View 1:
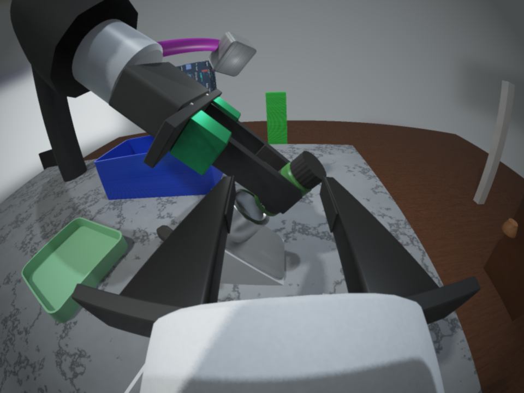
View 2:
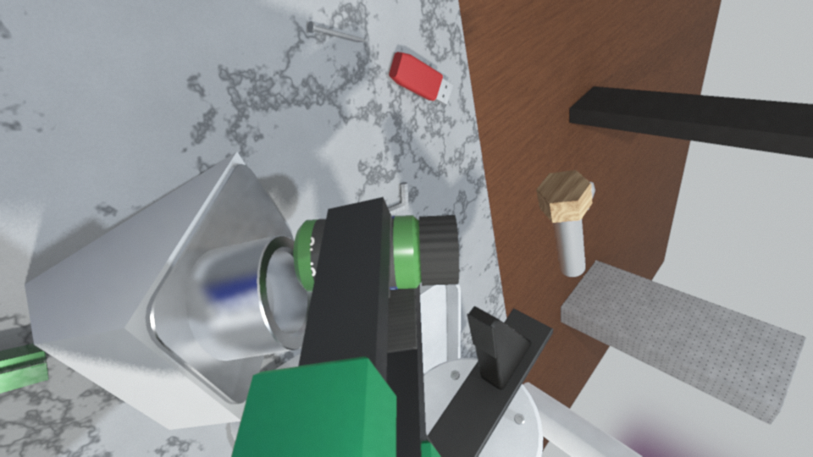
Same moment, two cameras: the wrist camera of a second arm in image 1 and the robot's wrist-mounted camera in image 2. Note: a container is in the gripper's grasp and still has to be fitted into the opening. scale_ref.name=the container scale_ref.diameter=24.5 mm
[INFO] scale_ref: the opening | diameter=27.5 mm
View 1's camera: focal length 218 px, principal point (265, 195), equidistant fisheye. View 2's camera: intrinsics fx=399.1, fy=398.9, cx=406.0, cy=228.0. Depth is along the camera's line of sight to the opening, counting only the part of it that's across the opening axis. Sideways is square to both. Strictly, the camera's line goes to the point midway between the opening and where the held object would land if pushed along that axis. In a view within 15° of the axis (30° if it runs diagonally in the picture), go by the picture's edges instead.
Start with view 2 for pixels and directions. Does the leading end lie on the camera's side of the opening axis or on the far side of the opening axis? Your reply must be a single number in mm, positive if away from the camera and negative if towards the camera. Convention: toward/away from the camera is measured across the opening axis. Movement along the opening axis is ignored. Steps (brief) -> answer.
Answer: View 2: leading end at (303, 255), opening at (291, 290)
View 1: leading end at (265, 203), opening at (250, 204)
Let g be the gap along the axis, d the offset away from view 2's camera, and s the offset downward in view 2
s ≈ -10.9 mm
In view 2 it looks 5.6 mm out along the axis: 0.88 g + 0.47 d + 0.02 s = 5.6
In view 1 it looks 7.6 mm across the axis (down is positive): 0.91 d - 0.42 s = 7.6
Solving: g = 4.8 mm, d = 3.3 mm
Answer: 3.3
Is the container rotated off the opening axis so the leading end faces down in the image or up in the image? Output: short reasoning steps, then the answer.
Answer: Leading end at (303, 255)
50 mm back along its center line: (450, 249)
If it were straight, that would be at (447, 226)
The difference has a component of 22.9 px down in the image
At about 3.07 px/mm, that's 22.9 / 3.07 = 7.5 mm
Its tail end leans asin(7.5 / 50) = 9° that way, so its leading end points up in the image
Answer: Up
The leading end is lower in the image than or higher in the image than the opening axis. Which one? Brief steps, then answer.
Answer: Leading end at (303, 255), opening at (291, 290)
Gap along the axis ≈ 4.8 mm
Pushed straight in, it lands at (290, 258)
Its miss has a component of 32.2 px up in the image
Scale that way ≈ 2.96 px/mm
Offset = 32.2 / 2.96 = 10.9 mm
Answer: Higher
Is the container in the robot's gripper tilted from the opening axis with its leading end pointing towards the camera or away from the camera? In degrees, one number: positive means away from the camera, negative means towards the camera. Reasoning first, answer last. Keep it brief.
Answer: If it were straight, the container would be seen about 65° from end-on
It's seen about 73° from end-on
Its tail end leans 73 - 65 = 8° away from the camera, so its leading end points towards the camera
Answer: -8
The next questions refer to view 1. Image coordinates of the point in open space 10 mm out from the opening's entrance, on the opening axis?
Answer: (259, 195)
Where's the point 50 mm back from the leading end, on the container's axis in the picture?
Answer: (313, 166)
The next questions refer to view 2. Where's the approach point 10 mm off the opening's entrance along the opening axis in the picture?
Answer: (319, 285)
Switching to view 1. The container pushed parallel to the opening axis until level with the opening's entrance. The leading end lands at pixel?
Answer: (261, 207)
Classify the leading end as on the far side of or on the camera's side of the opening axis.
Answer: Far side
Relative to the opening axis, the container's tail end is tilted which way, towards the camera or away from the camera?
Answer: Towards
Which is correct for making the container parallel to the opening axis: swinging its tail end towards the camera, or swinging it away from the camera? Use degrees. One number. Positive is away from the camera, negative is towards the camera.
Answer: 11
